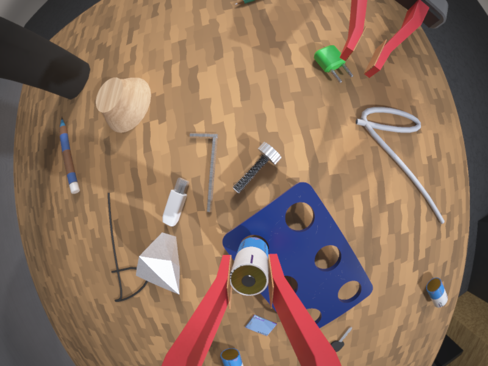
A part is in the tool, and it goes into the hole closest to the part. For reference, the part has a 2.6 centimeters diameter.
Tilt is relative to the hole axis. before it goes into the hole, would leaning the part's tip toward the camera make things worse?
yes
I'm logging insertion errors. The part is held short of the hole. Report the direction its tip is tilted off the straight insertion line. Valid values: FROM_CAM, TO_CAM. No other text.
TO_CAM
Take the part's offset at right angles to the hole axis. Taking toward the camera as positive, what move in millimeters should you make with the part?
-2.1 mm
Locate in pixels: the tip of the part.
(253, 250)
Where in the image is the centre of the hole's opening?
(254, 249)
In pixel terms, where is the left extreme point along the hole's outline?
(239, 246)
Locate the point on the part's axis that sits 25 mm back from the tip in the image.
(251, 263)
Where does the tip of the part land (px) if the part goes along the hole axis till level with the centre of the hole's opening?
(254, 246)
